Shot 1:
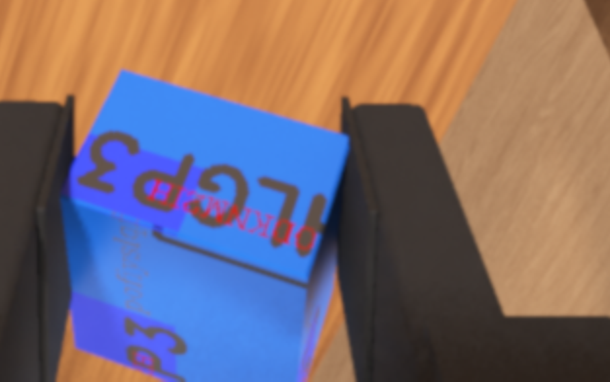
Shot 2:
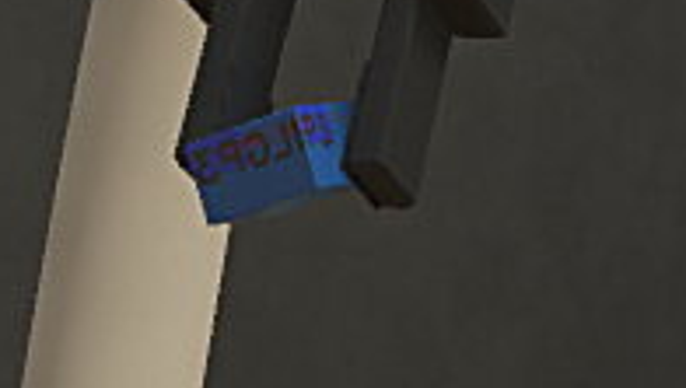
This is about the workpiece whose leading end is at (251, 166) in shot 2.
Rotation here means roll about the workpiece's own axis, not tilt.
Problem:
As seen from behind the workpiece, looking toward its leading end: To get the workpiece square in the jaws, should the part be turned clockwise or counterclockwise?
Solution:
counterclockwise
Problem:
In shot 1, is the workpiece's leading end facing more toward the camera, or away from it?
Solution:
away
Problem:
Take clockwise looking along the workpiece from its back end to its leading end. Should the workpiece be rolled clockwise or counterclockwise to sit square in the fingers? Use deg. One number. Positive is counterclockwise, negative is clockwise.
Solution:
+19
